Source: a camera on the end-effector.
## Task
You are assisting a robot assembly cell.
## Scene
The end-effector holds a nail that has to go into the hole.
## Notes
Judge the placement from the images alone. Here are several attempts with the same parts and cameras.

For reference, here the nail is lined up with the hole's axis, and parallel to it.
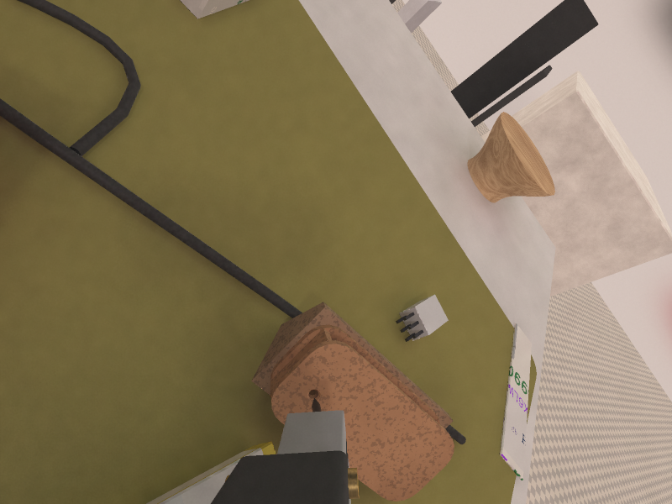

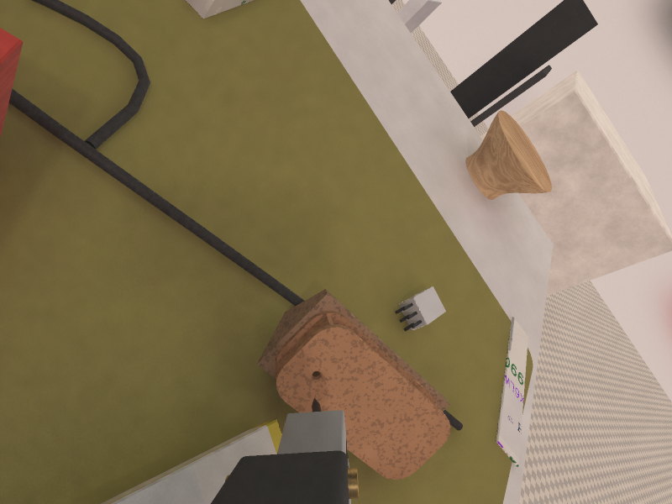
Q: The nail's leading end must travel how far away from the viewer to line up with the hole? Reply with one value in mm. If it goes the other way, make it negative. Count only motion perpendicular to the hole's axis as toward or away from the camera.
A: -1.9
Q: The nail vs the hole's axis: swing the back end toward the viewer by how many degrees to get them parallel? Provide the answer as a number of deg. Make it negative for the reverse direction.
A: 0
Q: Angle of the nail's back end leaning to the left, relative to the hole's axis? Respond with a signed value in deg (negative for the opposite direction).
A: 0
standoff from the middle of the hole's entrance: 9.4 mm

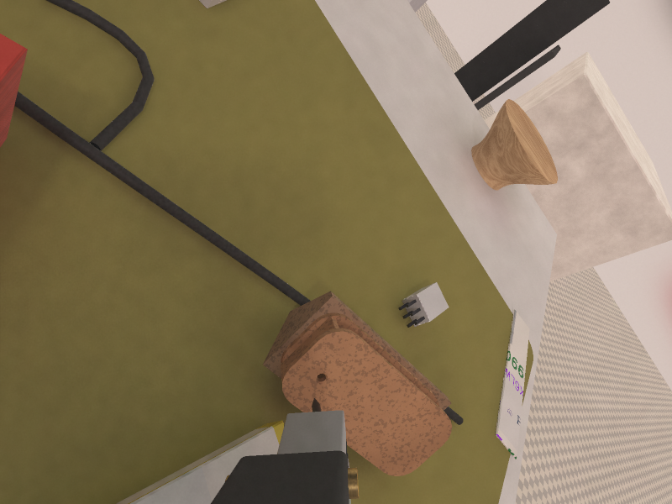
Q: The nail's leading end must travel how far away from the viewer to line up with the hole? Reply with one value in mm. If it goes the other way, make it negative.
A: +0.8
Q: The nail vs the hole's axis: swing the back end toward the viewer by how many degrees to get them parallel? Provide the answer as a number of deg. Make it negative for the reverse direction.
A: -3
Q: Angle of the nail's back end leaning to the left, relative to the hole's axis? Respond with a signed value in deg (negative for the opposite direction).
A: -1
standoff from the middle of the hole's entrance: 11.1 mm

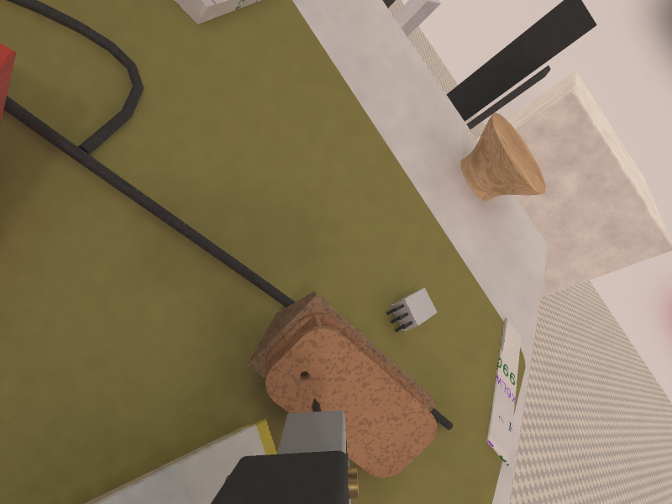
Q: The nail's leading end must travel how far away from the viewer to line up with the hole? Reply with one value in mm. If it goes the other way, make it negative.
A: -0.8
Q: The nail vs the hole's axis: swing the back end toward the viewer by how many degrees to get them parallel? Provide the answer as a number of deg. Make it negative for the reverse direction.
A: 0
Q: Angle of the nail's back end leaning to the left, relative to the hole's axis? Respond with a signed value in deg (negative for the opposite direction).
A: 0
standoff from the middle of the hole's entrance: 13.0 mm
